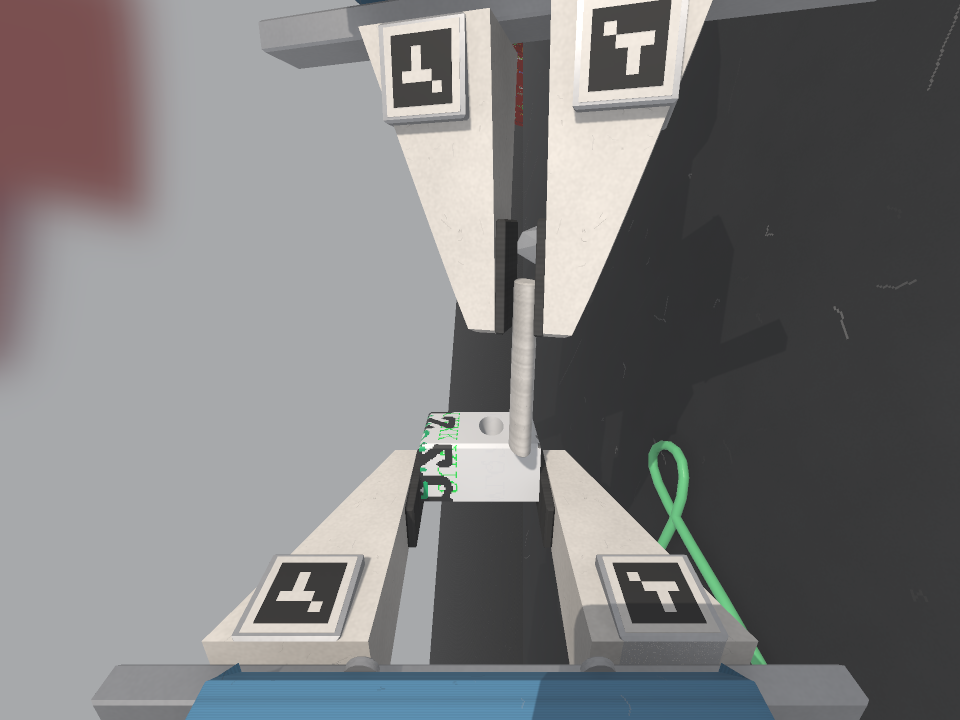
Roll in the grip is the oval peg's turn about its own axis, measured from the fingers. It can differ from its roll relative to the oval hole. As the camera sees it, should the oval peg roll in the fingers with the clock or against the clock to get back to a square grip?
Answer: with the clock

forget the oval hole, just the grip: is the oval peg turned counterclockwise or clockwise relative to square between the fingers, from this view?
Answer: counterclockwise

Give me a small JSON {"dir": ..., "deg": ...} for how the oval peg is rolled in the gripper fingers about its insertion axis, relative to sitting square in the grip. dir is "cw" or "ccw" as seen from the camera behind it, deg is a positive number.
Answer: {"dir": "ccw", "deg": 22}

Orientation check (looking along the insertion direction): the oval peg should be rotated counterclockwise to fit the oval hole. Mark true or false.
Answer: False

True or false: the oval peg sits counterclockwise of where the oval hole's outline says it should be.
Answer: True.

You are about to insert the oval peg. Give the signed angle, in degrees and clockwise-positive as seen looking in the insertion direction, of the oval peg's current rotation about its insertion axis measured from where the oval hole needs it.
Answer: -5°

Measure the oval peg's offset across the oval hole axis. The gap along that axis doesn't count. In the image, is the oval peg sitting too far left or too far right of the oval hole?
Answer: Right

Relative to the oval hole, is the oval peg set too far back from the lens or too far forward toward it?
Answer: Too far forward toward the lens, 13.3 mm.

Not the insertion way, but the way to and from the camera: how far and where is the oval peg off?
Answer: 13.3 mm too close to the camera

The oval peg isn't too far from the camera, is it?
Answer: No, it isn't.
